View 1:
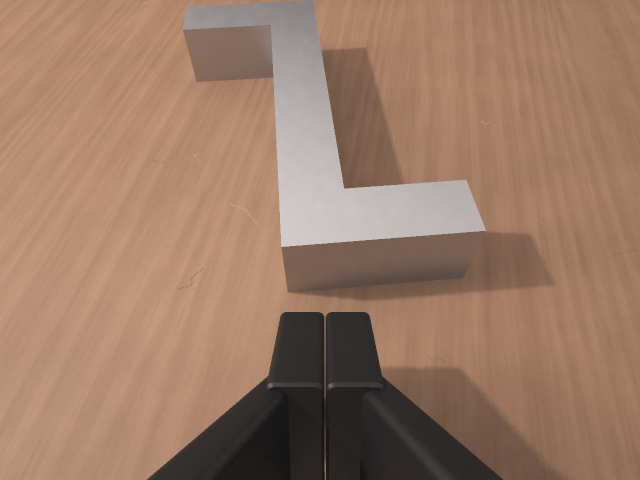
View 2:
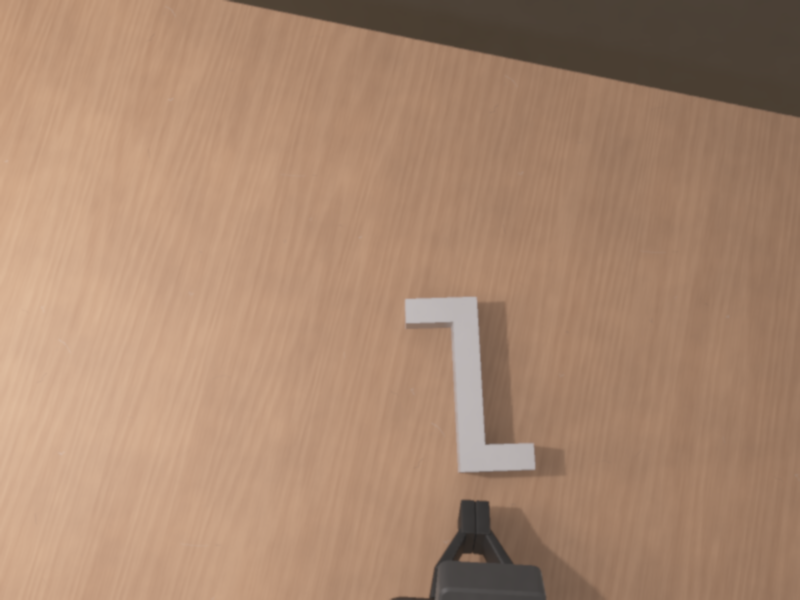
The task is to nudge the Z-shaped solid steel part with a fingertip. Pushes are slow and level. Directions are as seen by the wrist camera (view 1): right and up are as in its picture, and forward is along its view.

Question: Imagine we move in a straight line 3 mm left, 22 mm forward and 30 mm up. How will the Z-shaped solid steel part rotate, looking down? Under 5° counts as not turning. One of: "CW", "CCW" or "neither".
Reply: neither
